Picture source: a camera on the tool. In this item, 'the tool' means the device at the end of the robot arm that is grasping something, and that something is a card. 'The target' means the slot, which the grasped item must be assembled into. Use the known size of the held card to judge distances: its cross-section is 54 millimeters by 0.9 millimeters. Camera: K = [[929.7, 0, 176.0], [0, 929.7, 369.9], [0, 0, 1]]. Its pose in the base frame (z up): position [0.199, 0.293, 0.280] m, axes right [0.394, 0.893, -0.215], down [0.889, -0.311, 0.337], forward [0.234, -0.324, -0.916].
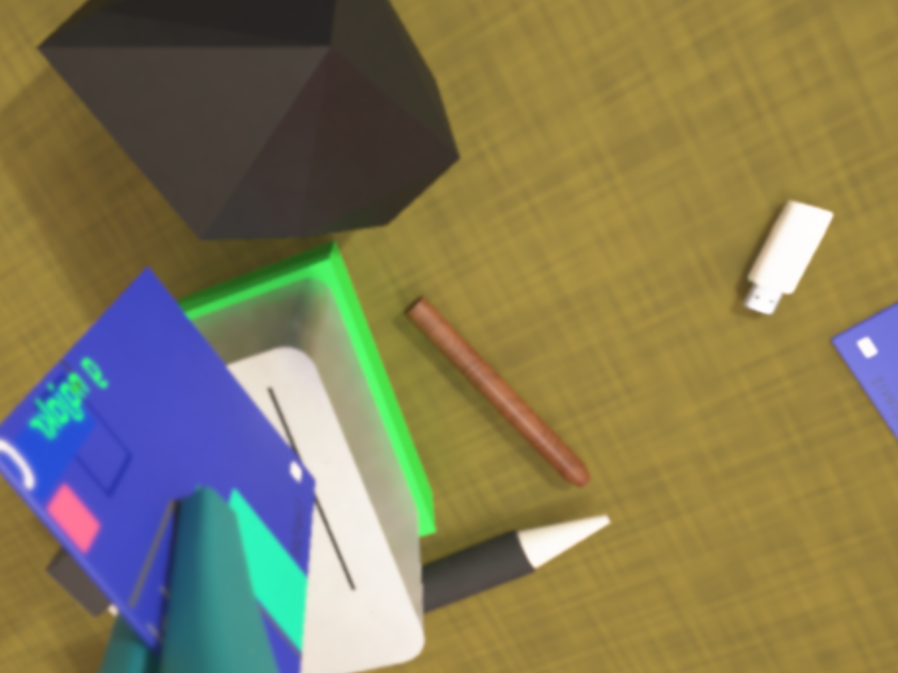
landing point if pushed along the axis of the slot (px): (249,339)
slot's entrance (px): (312,491)
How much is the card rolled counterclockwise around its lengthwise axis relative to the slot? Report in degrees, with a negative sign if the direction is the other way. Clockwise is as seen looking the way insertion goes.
+15
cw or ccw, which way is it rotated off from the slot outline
ccw
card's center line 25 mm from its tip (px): (215,424)
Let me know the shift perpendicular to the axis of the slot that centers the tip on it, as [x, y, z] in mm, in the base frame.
[39.0, -0.2, 0.0]
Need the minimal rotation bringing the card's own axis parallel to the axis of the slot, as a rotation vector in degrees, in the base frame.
[3, 0, 0]
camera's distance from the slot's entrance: 21.7 cm
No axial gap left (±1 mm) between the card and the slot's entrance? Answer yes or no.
no
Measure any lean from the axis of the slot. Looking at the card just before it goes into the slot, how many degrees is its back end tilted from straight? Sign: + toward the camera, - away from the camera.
+2°
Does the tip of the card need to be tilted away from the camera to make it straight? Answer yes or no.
no
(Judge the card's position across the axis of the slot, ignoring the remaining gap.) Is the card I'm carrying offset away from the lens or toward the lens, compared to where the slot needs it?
It's offset toward the lens.
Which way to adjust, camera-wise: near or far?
Far.
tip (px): (232,376)
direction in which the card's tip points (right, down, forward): [0.17, -0.32, 0.93]
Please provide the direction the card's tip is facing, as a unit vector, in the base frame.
[0.00, -0.05, -1.00]
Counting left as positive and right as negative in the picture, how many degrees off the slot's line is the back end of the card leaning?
-2°
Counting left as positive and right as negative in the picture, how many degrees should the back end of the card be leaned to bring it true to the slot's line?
2°
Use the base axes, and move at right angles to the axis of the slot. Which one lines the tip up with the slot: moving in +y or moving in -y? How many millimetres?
0.2 mm -y
